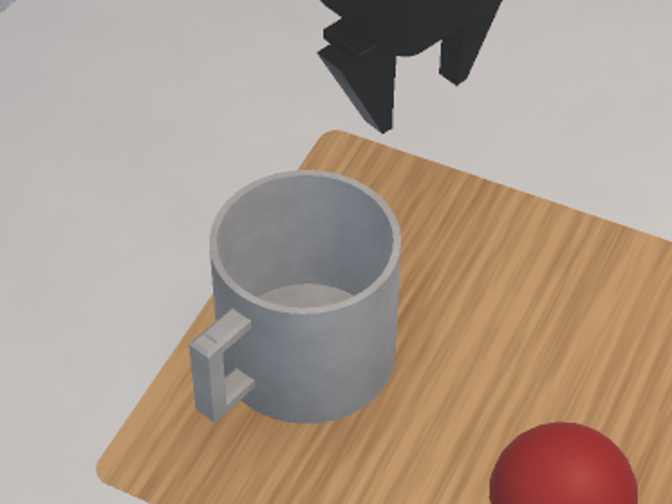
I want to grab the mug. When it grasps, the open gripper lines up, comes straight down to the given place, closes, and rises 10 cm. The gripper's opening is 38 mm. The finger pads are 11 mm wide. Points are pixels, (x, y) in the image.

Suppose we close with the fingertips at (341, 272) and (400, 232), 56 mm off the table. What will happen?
It's held firmly, and lifts cleanly.
